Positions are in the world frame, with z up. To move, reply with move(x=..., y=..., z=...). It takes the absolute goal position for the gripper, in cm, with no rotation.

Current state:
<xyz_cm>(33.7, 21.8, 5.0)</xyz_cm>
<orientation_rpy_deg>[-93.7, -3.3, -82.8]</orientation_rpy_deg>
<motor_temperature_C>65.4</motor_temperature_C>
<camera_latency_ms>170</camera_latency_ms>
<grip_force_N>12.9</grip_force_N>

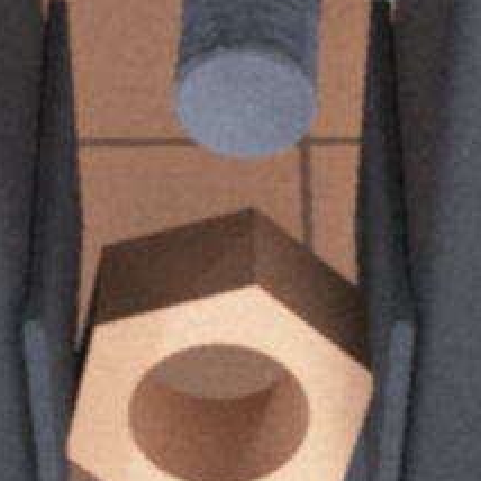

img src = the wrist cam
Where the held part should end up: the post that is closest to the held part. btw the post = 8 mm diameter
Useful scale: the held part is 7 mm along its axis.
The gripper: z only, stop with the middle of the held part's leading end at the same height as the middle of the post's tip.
move(x=33.7, y=21.8, z=3.3)
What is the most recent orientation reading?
[-93.7, -3.3, -82.8]
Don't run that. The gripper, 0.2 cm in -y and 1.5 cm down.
move(x=33.7, y=21.6, z=3.5)
